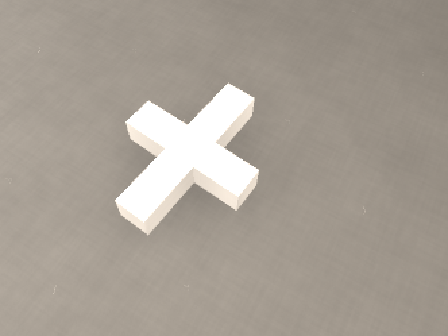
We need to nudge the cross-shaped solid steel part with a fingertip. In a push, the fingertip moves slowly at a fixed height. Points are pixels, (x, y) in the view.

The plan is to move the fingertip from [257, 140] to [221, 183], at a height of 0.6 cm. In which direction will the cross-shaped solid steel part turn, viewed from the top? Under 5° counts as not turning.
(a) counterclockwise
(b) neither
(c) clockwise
c
